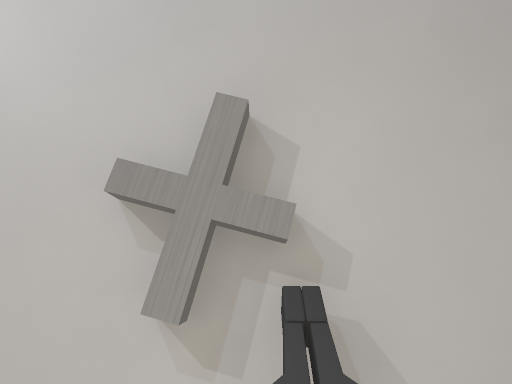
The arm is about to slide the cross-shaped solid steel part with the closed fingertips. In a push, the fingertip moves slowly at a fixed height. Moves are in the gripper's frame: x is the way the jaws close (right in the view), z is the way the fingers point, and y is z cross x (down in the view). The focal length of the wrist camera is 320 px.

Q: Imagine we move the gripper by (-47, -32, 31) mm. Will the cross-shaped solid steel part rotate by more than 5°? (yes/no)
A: no
